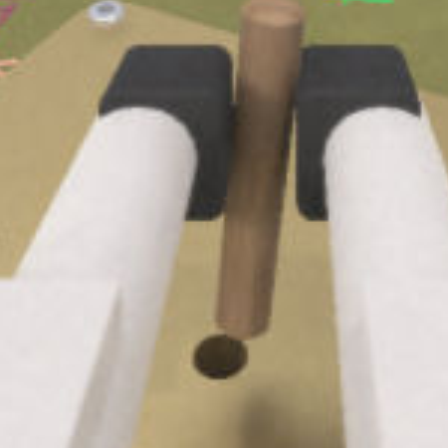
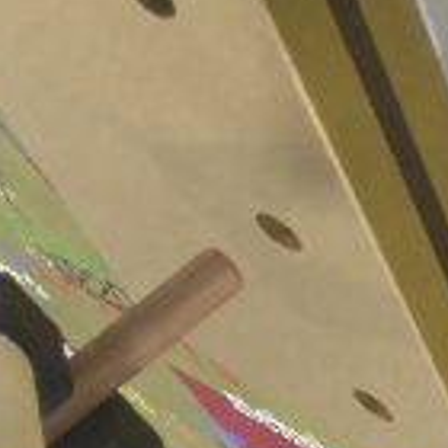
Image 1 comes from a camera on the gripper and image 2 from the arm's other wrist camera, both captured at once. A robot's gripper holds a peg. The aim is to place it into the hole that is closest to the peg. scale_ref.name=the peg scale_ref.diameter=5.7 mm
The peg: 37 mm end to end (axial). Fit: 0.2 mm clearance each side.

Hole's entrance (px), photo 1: [220, 356]
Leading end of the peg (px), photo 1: [241, 325]
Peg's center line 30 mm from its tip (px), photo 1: [268, 70]
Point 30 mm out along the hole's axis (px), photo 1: [198, 147]
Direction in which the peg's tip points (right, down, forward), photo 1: [-0.10, 0.89, 0.44]
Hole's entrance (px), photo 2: [278, 232]
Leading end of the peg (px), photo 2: [229, 264]
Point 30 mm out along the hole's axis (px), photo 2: [103, 440]
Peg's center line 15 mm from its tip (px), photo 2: [119, 352]
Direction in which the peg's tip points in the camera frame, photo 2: [0.79, -0.61, 0.09]
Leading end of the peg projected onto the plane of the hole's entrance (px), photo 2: [272, 214]
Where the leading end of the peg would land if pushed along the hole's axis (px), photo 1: [245, 372]

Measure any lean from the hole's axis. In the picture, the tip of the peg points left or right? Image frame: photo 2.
right

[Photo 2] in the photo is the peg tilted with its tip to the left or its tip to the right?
right

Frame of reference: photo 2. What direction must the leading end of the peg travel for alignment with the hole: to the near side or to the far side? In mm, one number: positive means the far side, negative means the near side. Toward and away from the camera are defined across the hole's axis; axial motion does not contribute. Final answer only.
3

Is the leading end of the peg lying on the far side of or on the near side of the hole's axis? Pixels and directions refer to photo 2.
Near side

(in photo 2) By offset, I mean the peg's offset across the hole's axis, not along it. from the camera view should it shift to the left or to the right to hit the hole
to the right

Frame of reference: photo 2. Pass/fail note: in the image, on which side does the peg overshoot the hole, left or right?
Left

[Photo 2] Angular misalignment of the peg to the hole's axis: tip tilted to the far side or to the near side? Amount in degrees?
Near side, 6°

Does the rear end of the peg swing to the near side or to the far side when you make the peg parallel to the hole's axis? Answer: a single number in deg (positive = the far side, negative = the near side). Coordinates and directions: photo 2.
-6
